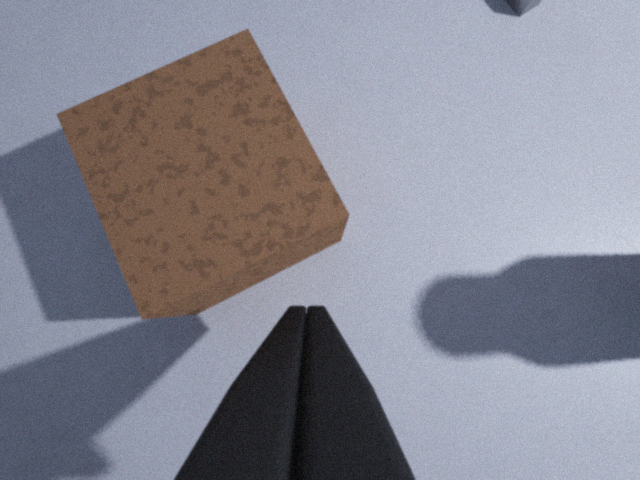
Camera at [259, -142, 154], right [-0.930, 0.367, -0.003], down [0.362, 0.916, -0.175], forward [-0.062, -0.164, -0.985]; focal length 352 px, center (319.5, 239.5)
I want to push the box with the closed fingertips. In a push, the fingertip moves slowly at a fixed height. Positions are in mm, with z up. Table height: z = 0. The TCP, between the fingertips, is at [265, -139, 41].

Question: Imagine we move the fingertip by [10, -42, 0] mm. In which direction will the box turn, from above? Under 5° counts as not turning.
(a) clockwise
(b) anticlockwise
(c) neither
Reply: c

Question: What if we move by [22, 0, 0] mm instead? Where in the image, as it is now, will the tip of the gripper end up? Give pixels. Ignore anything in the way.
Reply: [240, 343]
